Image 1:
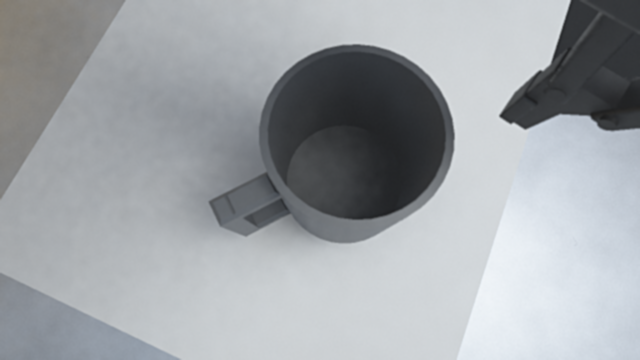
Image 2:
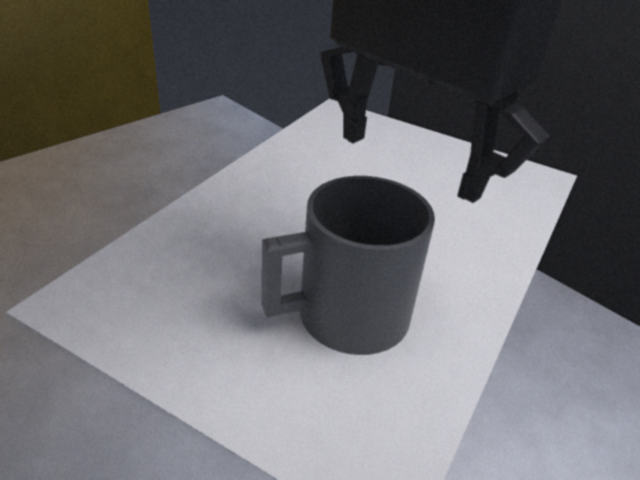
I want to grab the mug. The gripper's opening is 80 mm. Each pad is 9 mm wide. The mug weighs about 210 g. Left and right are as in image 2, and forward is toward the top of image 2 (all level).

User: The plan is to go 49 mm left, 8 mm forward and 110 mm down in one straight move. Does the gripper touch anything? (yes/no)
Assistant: yes
